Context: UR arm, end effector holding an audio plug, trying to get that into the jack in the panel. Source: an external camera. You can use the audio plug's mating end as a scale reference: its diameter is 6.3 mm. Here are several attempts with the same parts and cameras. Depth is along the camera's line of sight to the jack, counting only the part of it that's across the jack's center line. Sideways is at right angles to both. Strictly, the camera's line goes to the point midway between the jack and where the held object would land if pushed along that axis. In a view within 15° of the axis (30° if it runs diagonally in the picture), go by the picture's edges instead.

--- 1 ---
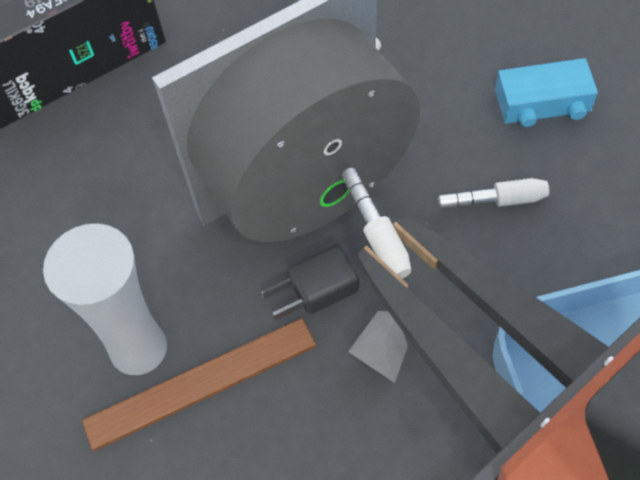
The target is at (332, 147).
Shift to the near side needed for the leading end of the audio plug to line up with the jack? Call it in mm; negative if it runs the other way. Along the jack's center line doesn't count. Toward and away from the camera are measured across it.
5

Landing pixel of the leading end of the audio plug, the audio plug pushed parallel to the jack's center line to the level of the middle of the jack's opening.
(333, 153)

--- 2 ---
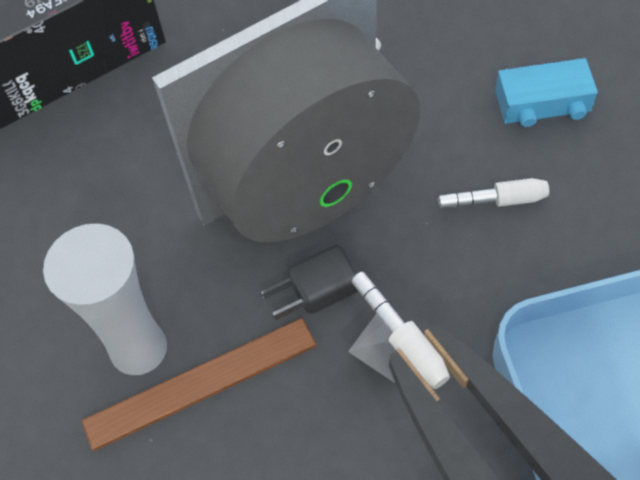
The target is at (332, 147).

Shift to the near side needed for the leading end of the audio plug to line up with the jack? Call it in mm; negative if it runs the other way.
-10

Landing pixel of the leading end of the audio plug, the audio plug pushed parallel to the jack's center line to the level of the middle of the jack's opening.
(280, 173)

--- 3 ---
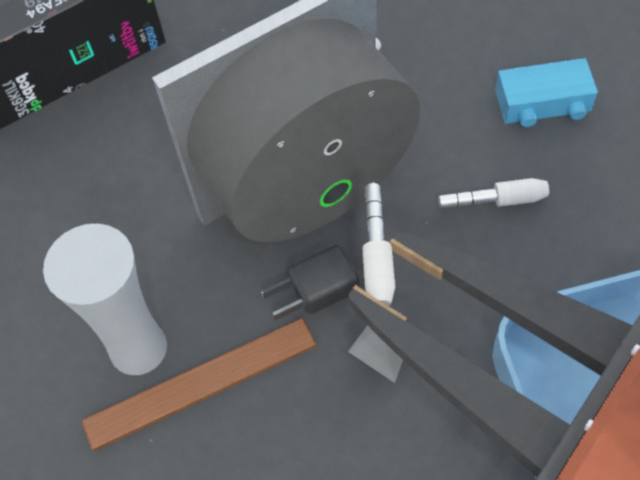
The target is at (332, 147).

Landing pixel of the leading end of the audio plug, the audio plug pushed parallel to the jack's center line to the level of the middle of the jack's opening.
(338, 144)

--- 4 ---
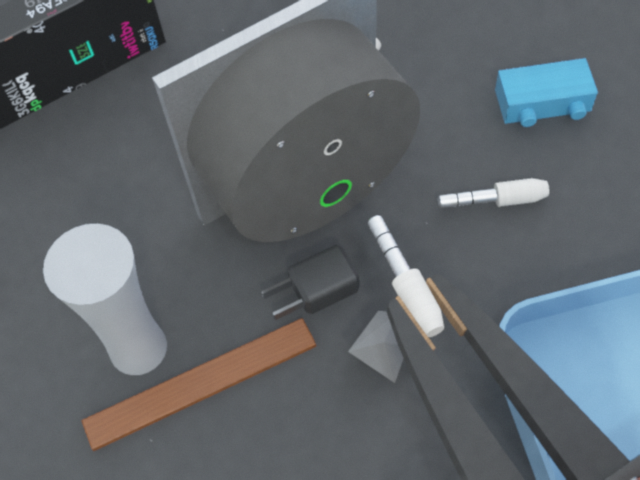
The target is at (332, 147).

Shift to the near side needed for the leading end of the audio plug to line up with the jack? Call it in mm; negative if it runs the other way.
-8

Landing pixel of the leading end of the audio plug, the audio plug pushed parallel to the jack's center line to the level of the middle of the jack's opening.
(317, 147)

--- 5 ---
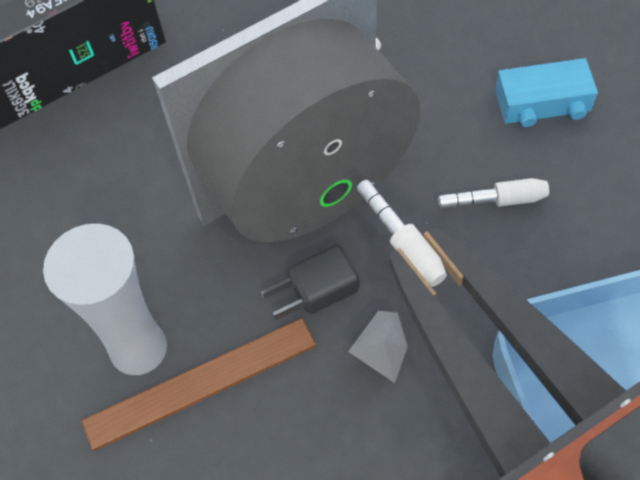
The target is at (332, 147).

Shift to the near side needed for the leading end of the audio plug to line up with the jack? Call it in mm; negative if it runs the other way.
0

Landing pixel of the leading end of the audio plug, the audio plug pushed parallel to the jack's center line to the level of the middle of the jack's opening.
(332, 147)

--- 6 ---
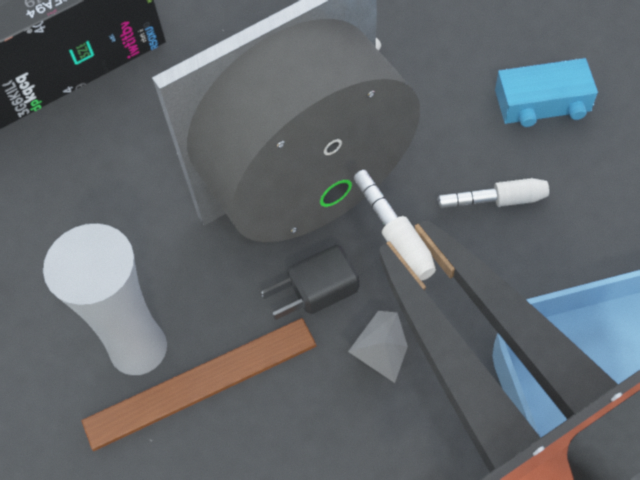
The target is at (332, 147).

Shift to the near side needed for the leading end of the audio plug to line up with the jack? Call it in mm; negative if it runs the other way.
-4

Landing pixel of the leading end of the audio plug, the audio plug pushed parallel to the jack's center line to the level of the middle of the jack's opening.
(333, 141)

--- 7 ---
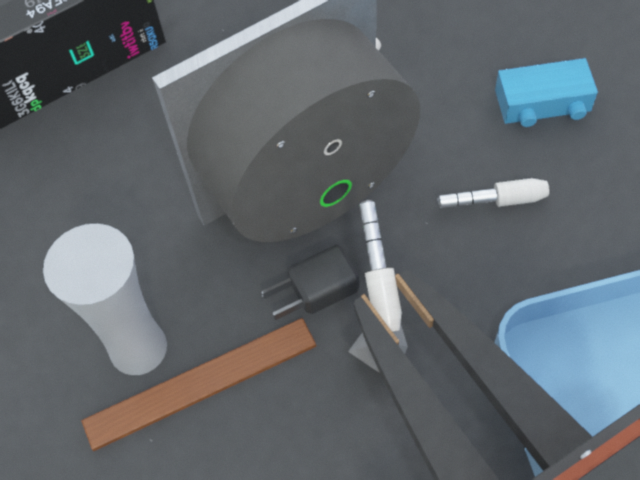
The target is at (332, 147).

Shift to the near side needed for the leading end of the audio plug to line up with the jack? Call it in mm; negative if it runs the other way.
-4

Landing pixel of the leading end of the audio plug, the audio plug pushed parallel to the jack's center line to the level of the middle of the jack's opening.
(324, 148)

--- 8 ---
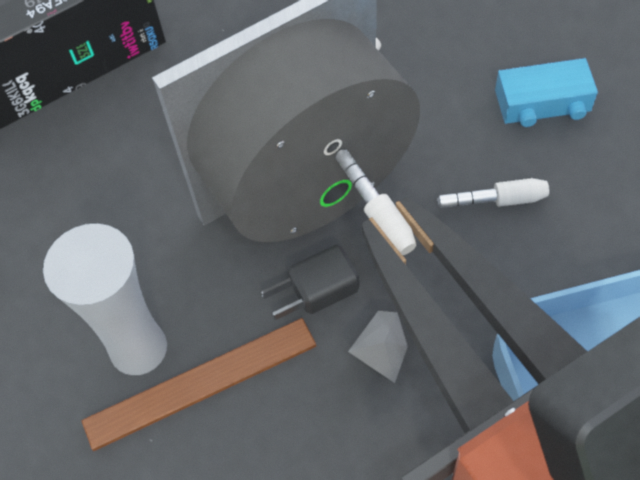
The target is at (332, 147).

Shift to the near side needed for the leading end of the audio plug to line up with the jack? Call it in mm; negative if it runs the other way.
4

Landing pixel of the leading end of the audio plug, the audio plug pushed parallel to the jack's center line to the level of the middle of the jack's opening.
(337, 149)
